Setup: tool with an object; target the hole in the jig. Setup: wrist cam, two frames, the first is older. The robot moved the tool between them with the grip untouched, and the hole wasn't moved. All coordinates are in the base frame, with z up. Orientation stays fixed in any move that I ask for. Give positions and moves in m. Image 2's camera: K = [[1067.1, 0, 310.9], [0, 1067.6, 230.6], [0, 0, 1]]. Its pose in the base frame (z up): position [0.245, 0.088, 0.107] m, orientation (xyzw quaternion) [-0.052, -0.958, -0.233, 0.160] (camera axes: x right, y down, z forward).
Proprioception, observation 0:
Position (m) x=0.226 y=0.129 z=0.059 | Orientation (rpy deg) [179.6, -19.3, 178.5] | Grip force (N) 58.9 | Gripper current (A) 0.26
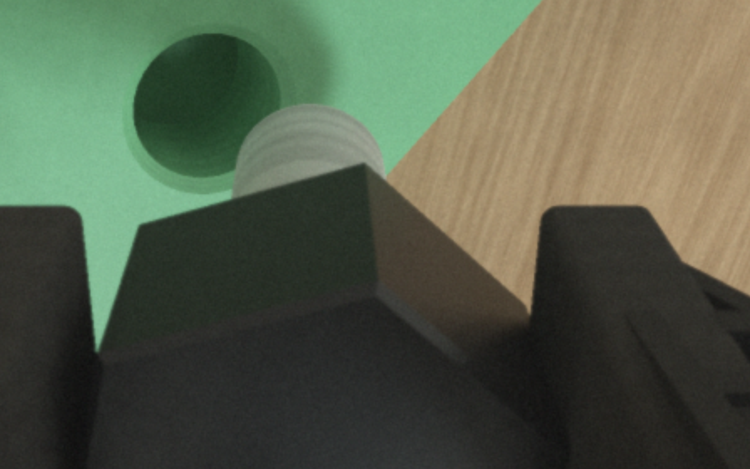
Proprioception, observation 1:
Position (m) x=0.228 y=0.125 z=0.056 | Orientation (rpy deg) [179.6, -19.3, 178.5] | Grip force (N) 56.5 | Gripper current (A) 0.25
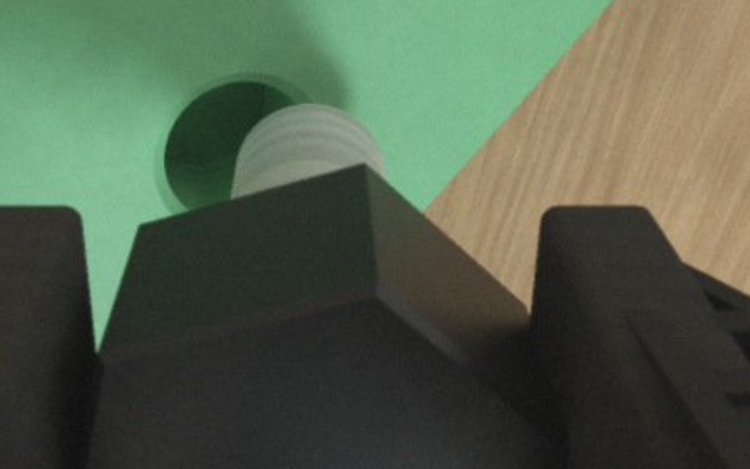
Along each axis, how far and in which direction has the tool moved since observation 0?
x=0.002 y=-0.004 z=-0.003
